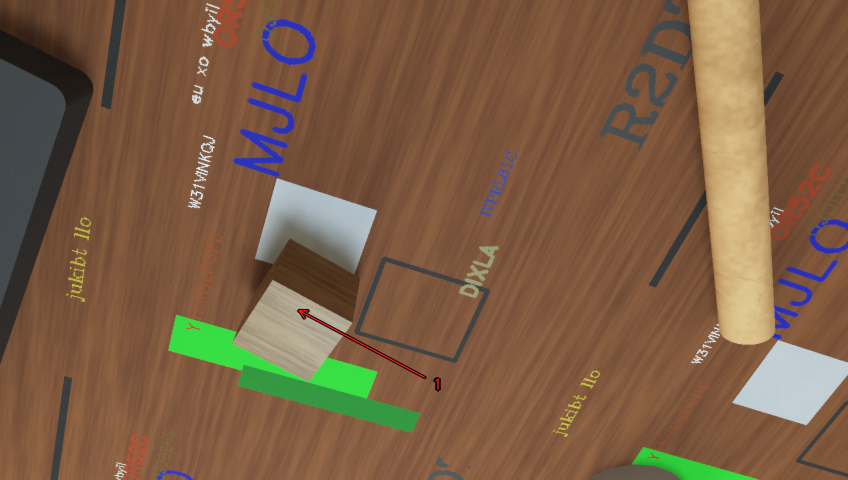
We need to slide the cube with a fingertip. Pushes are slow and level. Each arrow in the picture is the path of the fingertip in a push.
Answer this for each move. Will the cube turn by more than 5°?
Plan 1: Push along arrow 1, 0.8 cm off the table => Yes.
